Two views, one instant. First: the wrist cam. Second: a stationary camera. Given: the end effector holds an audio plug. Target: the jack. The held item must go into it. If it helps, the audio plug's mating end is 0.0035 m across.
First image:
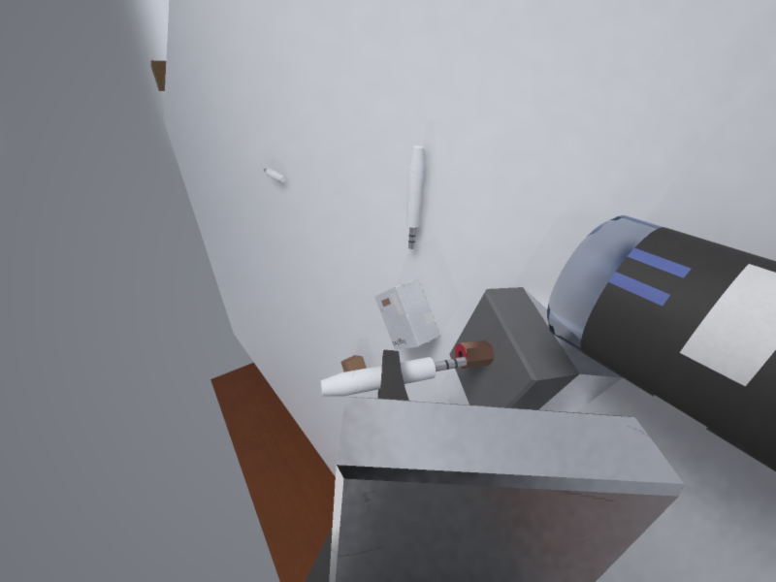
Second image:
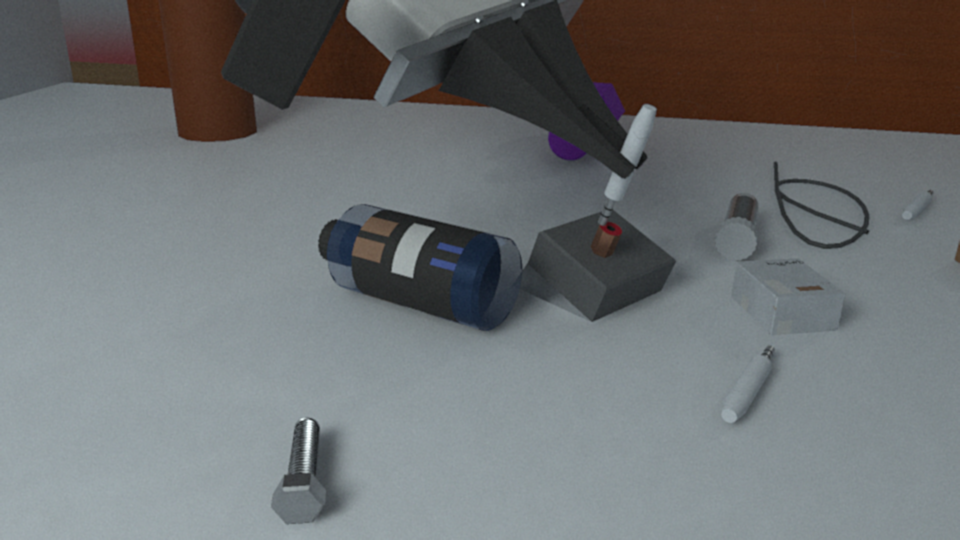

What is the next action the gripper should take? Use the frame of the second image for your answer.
Swing the audio plug's tail end 4° closer to the camera, pivoting on its tip. Shift the audio plug 4 mm right. Then guide it straight in.
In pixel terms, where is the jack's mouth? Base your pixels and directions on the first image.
(460, 355)
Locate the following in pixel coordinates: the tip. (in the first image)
(465, 361)
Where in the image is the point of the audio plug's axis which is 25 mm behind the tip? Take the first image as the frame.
(402, 373)
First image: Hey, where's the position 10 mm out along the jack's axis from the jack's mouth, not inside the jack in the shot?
(437, 358)
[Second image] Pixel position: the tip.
(601, 224)
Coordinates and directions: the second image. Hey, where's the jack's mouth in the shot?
(610, 228)
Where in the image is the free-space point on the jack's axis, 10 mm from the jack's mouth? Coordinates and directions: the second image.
(619, 209)
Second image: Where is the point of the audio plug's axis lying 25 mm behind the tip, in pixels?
(623, 172)
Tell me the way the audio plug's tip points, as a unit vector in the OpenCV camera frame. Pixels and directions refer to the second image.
[-0.26, 0.79, 0.56]
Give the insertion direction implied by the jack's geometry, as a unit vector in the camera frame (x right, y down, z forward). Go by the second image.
[-0.24, 0.76, 0.61]
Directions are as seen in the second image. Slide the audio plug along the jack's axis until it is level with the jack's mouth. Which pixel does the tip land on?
(601, 224)
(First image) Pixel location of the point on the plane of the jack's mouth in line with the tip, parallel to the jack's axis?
(466, 361)
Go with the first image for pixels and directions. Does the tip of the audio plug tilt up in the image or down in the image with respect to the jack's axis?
up
